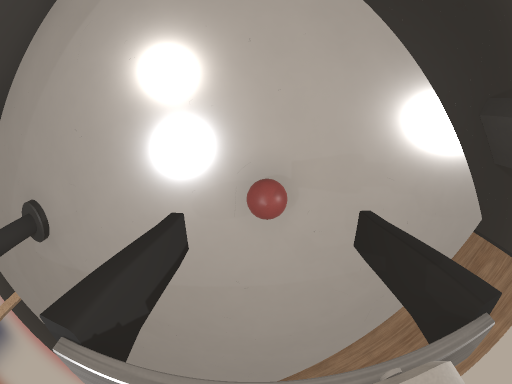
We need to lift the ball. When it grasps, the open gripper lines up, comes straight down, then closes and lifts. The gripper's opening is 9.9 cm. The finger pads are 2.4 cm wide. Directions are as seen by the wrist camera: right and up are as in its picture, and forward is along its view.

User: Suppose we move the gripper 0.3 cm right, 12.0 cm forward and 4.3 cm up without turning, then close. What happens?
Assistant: A finger catches its edge, and pushes it aside.
